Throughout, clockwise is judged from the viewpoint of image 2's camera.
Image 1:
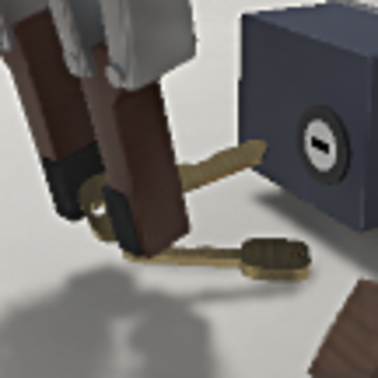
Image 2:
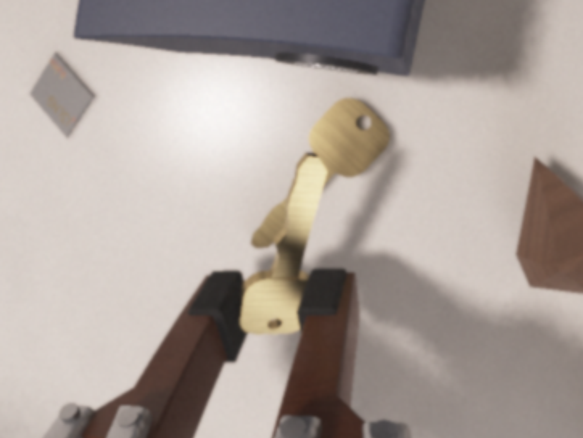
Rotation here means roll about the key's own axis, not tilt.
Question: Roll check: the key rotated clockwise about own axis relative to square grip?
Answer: no
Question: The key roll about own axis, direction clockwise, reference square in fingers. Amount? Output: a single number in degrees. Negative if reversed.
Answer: -27
